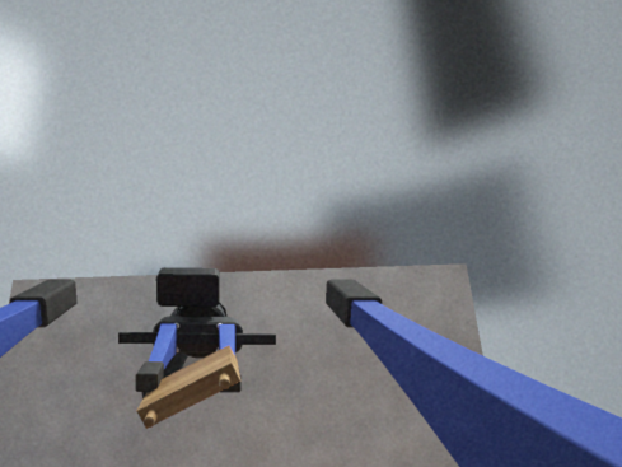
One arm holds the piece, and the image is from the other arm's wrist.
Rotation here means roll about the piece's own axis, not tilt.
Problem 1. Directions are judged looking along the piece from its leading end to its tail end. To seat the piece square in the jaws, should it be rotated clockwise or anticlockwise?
Clockwise
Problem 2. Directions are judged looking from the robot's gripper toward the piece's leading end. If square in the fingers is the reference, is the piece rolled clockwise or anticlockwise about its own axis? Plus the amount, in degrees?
Clockwise, 28 degrees
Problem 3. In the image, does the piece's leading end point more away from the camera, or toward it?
Toward
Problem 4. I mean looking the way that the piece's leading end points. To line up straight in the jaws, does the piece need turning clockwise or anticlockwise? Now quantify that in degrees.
Anticlockwise, 28 degrees
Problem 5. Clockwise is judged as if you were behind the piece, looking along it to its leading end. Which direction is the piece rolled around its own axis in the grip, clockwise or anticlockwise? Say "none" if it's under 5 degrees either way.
Clockwise
